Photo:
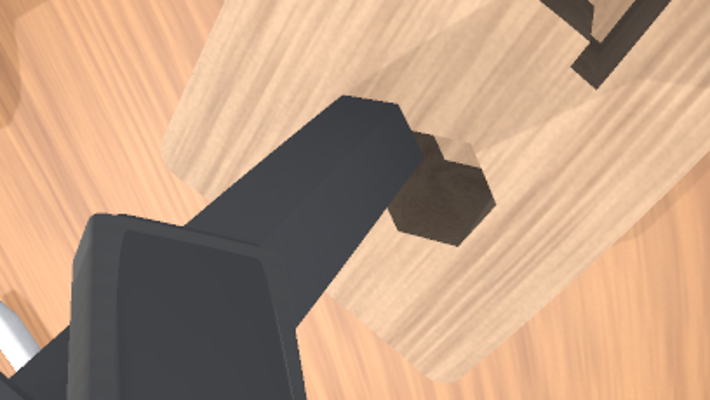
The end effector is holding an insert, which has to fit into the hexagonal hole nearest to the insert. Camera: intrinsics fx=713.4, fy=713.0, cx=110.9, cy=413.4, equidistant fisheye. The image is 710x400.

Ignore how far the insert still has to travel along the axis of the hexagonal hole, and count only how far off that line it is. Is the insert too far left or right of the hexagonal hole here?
left
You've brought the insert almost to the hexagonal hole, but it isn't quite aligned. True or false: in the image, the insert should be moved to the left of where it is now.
False
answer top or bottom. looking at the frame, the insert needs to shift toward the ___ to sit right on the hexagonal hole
bottom
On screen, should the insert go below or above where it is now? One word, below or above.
below
